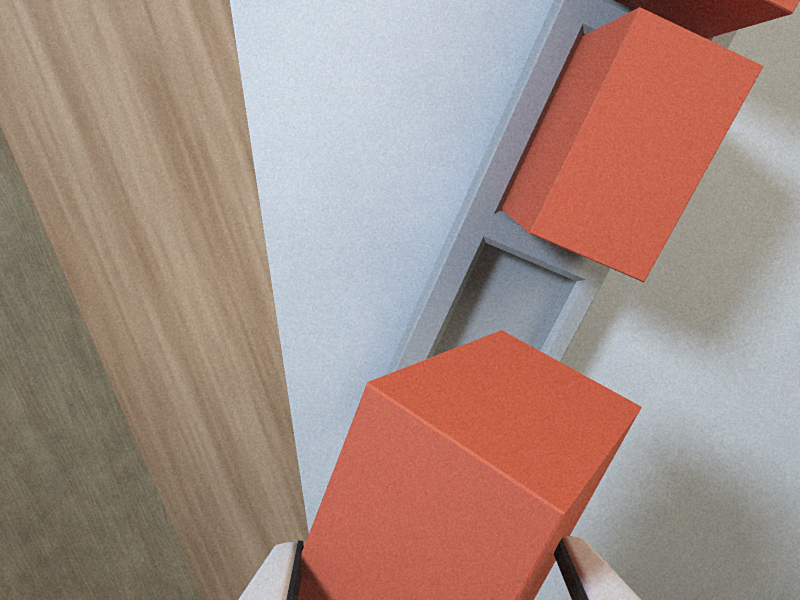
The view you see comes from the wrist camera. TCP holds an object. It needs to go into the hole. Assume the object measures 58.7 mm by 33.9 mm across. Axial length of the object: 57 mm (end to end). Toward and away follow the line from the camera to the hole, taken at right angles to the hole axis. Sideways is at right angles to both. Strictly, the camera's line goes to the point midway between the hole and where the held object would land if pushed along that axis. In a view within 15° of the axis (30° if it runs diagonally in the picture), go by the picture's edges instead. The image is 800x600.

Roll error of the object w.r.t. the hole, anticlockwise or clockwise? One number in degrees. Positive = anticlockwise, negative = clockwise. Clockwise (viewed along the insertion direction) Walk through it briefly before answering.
Across its leading end, its midline runs from (455, 433) to (580, 516)
Matched to the hole, that would run from (456, 431) to (579, 518)
So it's rolled about 2° anticlockwise
Answer: 2

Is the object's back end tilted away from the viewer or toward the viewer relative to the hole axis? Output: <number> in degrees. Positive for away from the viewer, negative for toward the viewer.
-20

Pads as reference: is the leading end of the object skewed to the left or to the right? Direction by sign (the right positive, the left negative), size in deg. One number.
32

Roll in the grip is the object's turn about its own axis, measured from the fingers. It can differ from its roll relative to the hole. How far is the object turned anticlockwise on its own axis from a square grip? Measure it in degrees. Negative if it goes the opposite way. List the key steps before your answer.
Across its leading end, its midline runs from (455, 433) to (580, 516)
Square in the fingers, that would run from (449, 459) to (588, 487)
So it's rolled about 24° clockwise
Answer: -24

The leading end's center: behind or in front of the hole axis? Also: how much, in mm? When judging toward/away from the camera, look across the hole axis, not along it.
Behind, 3.5 mm

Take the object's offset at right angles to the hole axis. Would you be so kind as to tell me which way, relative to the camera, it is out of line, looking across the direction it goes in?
Away from the camera

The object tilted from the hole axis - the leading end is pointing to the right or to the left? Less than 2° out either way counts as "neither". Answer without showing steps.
Right

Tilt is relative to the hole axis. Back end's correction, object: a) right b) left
a

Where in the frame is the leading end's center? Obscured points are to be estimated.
(514, 472)

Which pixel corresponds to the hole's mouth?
(494, 339)

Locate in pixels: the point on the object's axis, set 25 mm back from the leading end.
(470, 515)

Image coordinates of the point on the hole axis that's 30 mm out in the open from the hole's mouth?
(508, 372)

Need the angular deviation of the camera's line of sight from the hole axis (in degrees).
21°

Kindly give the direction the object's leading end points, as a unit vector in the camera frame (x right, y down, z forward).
[0.52, -0.11, 0.85]

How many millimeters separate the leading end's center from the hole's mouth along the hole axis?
77.4 mm

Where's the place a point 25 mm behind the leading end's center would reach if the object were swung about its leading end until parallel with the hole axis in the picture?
(536, 541)

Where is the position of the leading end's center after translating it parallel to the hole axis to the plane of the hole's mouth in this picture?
(477, 355)

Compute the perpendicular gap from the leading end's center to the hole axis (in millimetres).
8.4 mm
